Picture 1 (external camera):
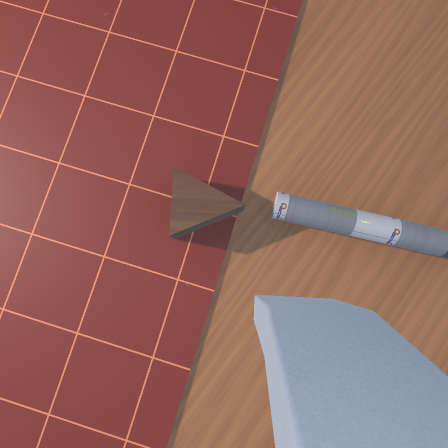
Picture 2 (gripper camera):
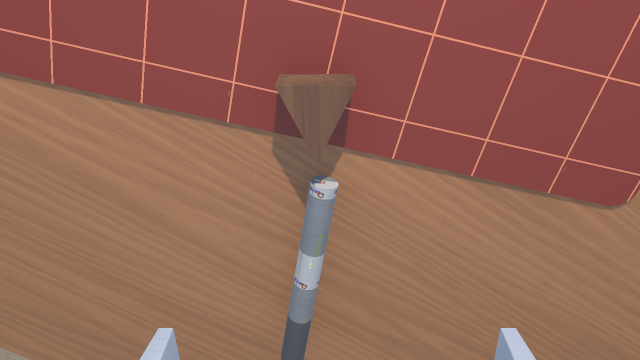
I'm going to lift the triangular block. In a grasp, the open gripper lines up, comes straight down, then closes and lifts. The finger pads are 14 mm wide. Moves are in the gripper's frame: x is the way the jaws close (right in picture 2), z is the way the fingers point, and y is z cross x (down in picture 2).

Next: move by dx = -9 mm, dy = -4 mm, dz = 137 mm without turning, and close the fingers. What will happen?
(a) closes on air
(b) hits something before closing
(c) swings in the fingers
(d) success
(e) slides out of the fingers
d

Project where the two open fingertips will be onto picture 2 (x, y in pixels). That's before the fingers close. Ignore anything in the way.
[231, 150] and [404, 148]

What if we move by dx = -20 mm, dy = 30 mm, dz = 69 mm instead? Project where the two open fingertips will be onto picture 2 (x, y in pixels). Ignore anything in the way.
[187, 278] and [396, 277]
